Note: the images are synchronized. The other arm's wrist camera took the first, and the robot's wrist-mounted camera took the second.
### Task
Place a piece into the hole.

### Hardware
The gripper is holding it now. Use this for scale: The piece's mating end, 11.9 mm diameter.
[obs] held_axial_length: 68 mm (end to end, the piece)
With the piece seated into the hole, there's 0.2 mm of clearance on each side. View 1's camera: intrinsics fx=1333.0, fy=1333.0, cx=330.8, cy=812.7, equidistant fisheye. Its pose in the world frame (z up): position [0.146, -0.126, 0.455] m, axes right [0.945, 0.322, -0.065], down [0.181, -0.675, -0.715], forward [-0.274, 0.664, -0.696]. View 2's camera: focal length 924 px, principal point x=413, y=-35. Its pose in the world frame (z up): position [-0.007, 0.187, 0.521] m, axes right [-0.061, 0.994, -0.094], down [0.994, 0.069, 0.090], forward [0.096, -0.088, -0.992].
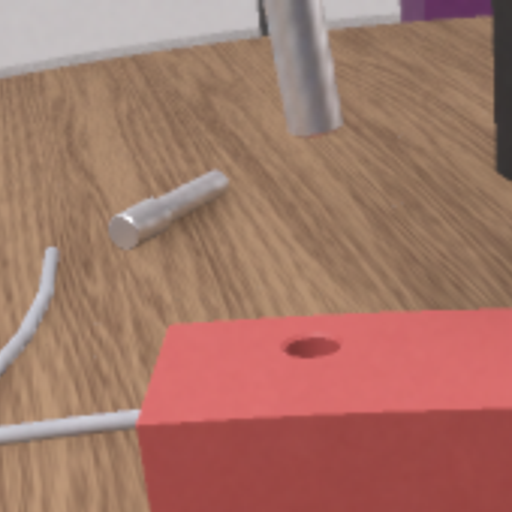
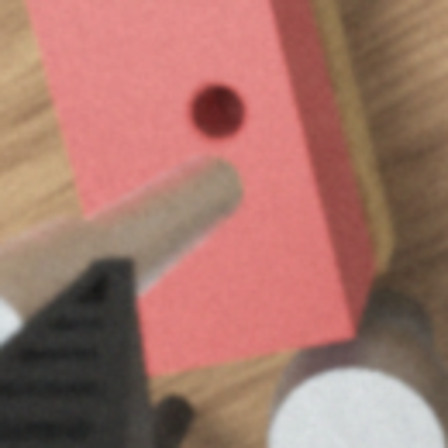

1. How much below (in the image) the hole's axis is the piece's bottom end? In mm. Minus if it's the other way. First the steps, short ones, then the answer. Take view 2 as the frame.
Tip at x=211, y=188, hole at x=216, y=113
Gap along the axis ≈ 46.0 mm
Pushed straight in, it lands at x=278, y=117
Its miss has a component of 2.5 px down in the image
Scale that way ≈ 4.61 px/mm
Offset = 2.5 / 4.61 = 0.5 mm
=> +0.5

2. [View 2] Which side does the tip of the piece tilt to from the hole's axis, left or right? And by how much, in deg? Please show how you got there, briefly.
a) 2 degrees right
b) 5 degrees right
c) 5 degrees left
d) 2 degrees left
Tip at x=211, y=188
50 mm back along its center line: x=52, y=298
If it were straight, that would be at x=68, y=339
The difference has a component of 15.2 px left
At about 8.81 px/mm, that's 15.2 / 8.81 = 1.7 mm
Its rear end leans asin(1.7 / 50) = 2° that way, so its tip points right
=> a

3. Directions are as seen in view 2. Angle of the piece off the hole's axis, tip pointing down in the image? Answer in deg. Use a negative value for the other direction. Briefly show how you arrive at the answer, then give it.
Tip at x=211, y=188
50 mm back along its center line: x=52, y=298
If it were straight, that would be at x=68, y=339
The difference has a component of 39.0 px up in the image
At about 8.82 px/mm, that's 39.0 / 8.82 = 4.4 mm
Its rear end leans asin(4.4 / 50) = 5° that way, so its tip points down in the image
=> +5
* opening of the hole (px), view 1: x=312, y=344
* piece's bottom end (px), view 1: x=316, y=131
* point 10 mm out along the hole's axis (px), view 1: x=308, y=303
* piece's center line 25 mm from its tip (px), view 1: x=296, y=22
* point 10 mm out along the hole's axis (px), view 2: x=201, y=125
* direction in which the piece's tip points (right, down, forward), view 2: [0.13, 0.00, 0.99]
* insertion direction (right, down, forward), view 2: [0.09, -0.09, 0.99]
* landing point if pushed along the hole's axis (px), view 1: x=330, y=321
